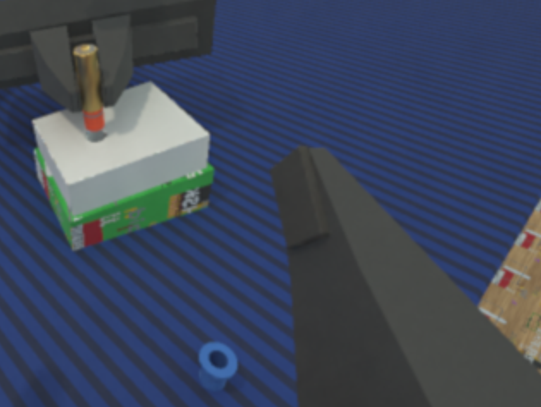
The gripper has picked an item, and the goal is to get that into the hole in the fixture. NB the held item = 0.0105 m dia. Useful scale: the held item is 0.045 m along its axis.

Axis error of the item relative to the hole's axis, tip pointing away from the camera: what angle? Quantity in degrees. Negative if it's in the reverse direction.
0

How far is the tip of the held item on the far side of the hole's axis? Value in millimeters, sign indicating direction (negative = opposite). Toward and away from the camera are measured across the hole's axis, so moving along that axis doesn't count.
-0.1
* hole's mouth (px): (96, 135)
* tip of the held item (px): (94, 126)
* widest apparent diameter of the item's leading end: 19 px
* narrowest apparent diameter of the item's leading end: 11 px
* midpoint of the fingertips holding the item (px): (92, 100)
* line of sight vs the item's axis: 54°
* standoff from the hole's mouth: 6.4 mm
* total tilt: 0°
